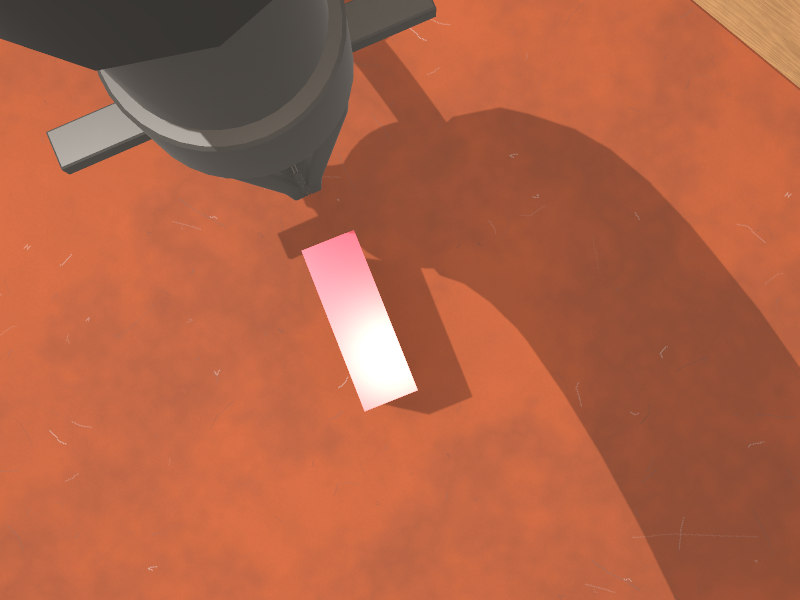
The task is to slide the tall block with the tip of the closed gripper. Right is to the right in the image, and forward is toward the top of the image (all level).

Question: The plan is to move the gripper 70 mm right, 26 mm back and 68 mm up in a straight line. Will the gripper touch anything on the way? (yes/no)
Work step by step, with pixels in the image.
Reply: Path of the gripper's tip: (301, 179) to (499, 213)
Height above the table: 11 mm to 79 mm
Nothing is in the way.
Answer: no
